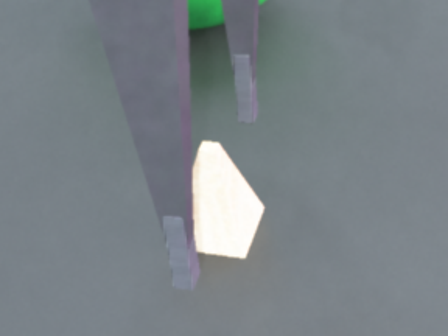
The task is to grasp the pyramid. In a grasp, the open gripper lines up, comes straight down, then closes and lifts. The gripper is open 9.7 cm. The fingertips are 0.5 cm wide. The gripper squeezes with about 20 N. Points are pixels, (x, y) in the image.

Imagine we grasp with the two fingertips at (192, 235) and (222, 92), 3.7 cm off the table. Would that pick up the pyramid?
Yes
